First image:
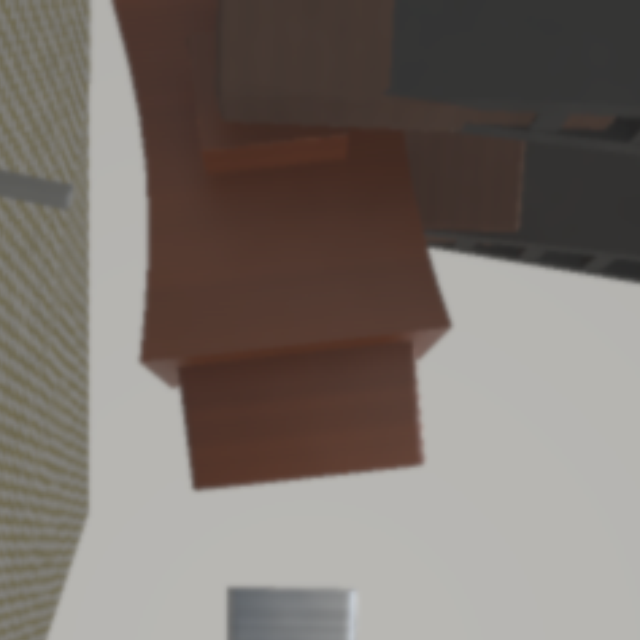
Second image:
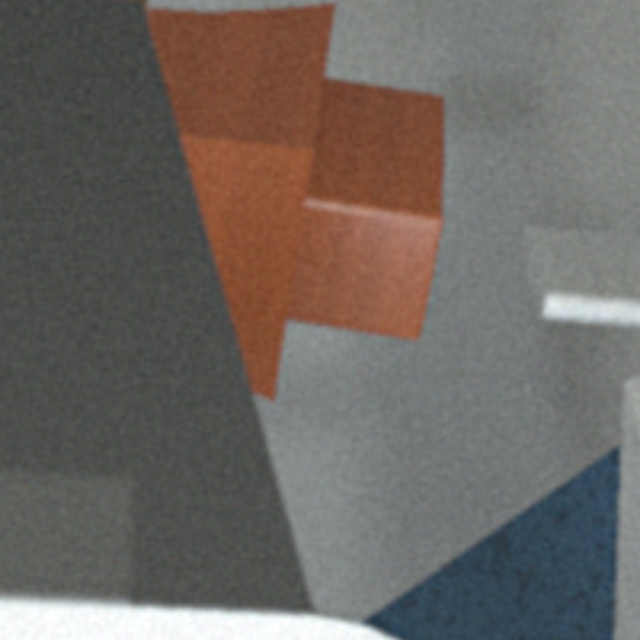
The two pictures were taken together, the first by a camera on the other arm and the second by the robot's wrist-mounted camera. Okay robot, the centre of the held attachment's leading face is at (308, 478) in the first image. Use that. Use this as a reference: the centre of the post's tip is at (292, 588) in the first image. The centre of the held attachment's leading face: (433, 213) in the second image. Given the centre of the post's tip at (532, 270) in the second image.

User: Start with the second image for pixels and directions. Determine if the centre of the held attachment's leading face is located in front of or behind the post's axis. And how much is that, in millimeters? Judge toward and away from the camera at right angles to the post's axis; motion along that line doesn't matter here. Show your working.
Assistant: The second image: leading end at (433, 213), post at (532, 270)
The first image: leading end at (308, 478), post at (292, 588)
Let g be the gap along the axis, d the offset away from the second image's camera, and s the offset downward in the second image
s ≈ -4.8 mm
In the second image it looks 10.1 mm out along the axis: 0.97 g + 0.24 d = 10.1
In the first image it looks 1.5 mm across the axis (right is positive): -0.84 d + 0.54 s = 1.5
Solving: g = 11.6 mm, d = -4.9 mm
Final answer: In front, 4.9 mm
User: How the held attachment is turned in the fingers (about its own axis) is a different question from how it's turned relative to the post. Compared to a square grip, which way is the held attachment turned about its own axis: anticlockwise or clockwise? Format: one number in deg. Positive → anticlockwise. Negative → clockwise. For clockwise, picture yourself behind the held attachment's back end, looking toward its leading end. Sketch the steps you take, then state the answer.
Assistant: Across its leading end, its midline runs from (421, 272) to (444, 152)
Square in the fingers, that would run from (421, 272) to (444, 152)
So it's rolled about 0°
Final answer: 0
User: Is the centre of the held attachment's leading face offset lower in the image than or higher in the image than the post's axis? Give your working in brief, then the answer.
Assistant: Leading end at (433, 213), post at (532, 270)
Gap along the axis ≈ 11.6 mm
Pushed straight on, it lands at (547, 223)
Its miss has a component of 48.5 px toward the top of the picture
Scale that way ≈ 10.03 px/mm
Offset = 48.5 / 10.03 = 4.8 mm
Final answer: Higher
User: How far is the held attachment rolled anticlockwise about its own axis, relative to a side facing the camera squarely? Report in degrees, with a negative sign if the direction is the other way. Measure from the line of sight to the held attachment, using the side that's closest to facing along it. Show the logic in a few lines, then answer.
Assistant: Across its leading end, its midline runs from (421, 272) to (444, 152)
Square to the camera, that would run from (422, 284) to (443, 142)
So it's rolled about 32° clockwise
Final answer: -32
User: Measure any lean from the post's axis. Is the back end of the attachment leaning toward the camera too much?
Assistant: No
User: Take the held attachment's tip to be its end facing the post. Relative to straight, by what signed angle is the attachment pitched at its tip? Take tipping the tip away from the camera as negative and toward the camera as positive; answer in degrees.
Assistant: +6°
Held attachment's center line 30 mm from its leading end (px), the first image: (277, 193)
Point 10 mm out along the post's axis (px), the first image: (294, 493)
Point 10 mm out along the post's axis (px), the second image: (436, 262)
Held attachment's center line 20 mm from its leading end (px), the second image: (233, 181)
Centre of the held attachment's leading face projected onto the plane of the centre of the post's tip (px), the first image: (306, 583)
